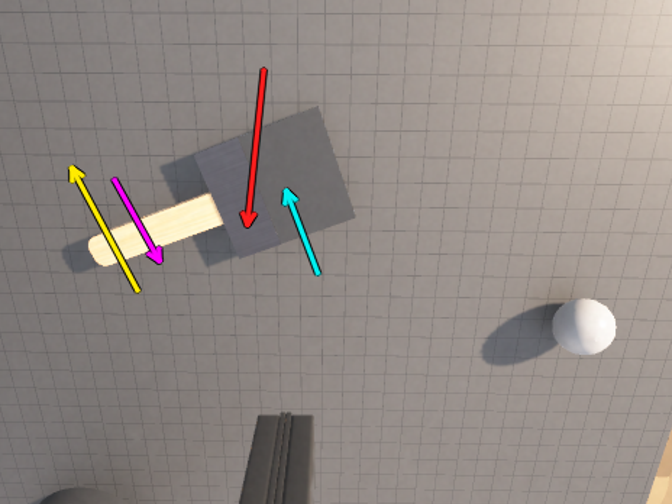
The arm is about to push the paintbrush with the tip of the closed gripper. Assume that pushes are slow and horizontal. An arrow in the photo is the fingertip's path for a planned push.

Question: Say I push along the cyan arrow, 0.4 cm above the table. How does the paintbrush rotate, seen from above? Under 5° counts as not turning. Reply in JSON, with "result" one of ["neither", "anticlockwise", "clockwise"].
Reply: {"result": "anticlockwise"}

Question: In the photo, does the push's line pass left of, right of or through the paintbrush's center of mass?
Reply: Right of it

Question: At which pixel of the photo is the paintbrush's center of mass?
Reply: (238, 199)

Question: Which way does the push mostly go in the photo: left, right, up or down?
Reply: up

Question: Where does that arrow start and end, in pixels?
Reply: From (317, 273) to (286, 191)
